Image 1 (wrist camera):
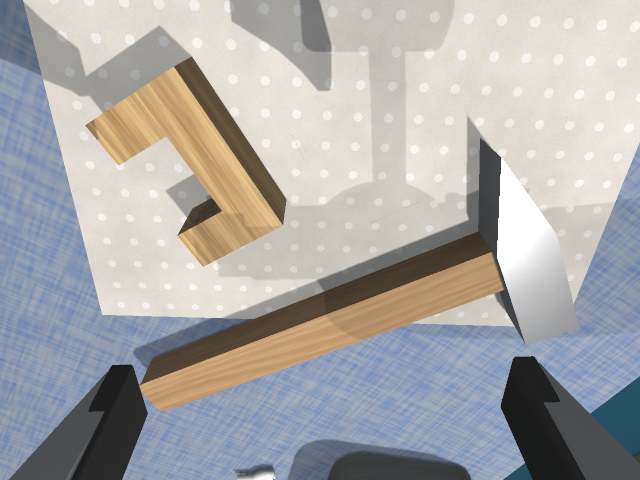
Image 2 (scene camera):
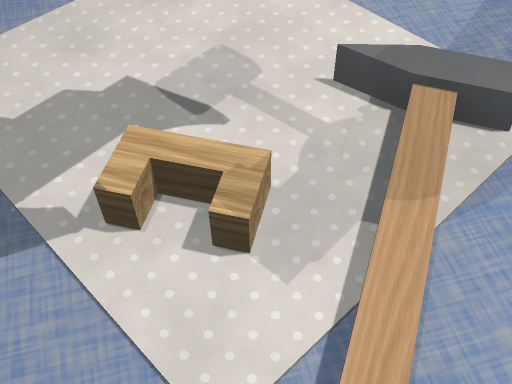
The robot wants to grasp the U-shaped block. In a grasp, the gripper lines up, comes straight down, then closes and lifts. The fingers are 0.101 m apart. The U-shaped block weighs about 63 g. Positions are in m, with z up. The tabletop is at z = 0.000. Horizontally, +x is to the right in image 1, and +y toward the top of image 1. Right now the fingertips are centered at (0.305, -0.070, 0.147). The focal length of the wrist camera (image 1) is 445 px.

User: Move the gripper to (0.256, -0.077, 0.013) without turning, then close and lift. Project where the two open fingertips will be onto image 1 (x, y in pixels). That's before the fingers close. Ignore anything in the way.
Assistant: (137, 206) and (322, 202)

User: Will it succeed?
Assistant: Yes.

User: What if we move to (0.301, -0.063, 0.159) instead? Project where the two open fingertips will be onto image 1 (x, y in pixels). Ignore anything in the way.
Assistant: (103, 405) and (511, 396)

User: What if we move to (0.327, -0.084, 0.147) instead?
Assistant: (225, 422) and (570, 415)

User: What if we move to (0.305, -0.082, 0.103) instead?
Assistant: (187, 319) and (455, 314)

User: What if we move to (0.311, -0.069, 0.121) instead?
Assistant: (185, 324) and (492, 318)

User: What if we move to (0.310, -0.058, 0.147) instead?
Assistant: (149, 359) and (531, 351)

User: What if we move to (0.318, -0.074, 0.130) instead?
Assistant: (204, 355) and (523, 348)
